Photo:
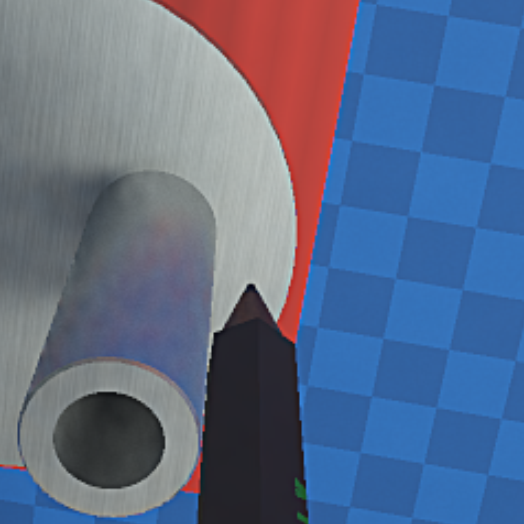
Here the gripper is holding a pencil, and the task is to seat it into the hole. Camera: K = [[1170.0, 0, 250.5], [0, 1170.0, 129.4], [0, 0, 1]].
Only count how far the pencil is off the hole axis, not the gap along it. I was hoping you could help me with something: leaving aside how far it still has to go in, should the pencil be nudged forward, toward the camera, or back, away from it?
back
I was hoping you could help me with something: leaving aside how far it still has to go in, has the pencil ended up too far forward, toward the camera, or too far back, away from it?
forward
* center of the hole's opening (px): [109, 441]
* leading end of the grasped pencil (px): [251, 287]
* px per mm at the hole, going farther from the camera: 7.8
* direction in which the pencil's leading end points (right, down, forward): [0.00, -0.31, 0.95]
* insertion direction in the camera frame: [0.00, -0.31, 0.95]
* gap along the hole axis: 2.0 mm
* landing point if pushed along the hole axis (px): [251, 279]
